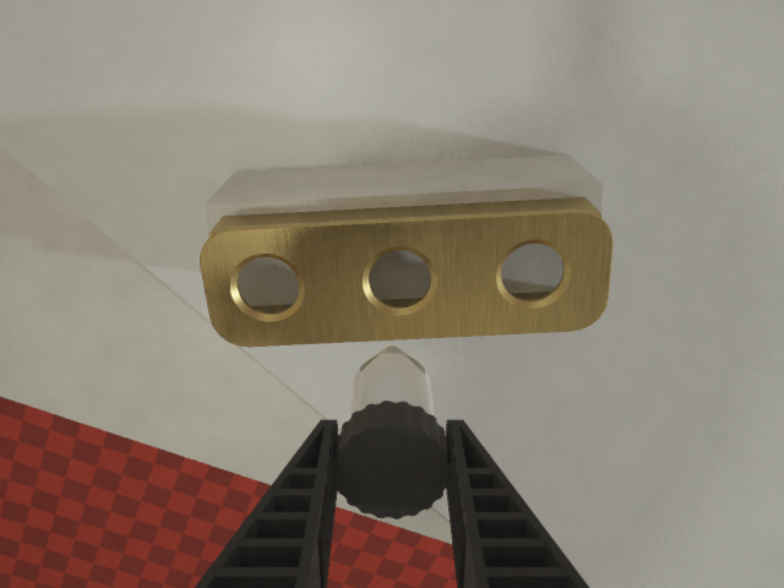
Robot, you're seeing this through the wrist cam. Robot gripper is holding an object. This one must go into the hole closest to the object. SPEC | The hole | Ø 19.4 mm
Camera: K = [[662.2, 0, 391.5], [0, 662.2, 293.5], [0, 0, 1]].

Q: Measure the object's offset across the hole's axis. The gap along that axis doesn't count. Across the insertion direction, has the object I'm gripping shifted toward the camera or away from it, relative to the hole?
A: It has shifted away from the camera.
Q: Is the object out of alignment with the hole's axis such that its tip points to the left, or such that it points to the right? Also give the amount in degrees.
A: 0 deg
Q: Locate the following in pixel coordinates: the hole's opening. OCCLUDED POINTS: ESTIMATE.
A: [399, 281]
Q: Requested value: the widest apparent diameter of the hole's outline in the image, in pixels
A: 63
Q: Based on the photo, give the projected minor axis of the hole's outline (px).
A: 58
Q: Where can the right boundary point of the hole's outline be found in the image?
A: [431, 281]
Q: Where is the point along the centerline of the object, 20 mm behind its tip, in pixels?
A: [391, 394]
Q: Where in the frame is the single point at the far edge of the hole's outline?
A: [400, 310]
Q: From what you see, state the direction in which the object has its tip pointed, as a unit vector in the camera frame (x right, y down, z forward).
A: [0.00, -0.41, 0.91]
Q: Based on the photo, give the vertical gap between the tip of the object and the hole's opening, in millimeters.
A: 35.6
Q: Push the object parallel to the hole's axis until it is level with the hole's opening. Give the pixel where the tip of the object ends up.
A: [391, 297]
